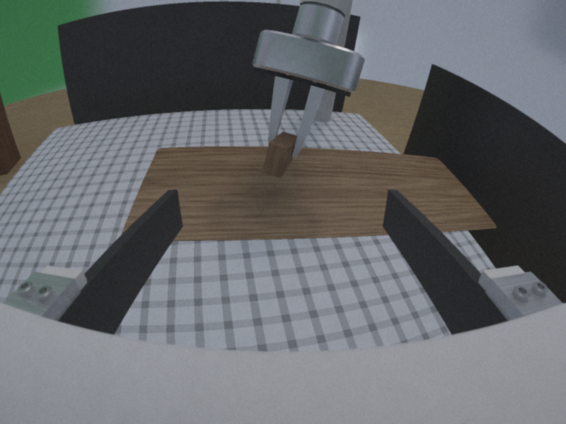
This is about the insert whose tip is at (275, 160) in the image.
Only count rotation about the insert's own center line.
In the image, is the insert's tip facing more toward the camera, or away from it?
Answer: toward
